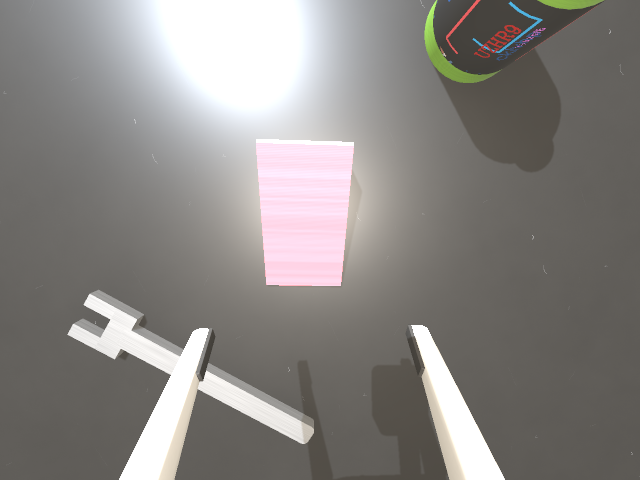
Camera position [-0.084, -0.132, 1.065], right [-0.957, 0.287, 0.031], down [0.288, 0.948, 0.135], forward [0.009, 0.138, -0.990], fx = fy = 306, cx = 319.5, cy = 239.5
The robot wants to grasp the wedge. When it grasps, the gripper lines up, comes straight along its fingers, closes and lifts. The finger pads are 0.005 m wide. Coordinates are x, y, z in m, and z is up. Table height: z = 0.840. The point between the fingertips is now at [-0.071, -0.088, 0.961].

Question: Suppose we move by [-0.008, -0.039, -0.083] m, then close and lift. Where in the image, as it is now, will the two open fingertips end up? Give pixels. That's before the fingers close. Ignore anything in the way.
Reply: [248, 208] and [360, 208]

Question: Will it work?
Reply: No.

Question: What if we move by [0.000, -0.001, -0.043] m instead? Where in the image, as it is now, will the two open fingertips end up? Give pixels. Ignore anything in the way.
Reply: [240, 292] and [379, 290]

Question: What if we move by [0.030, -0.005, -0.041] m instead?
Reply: [178, 302] and [319, 300]
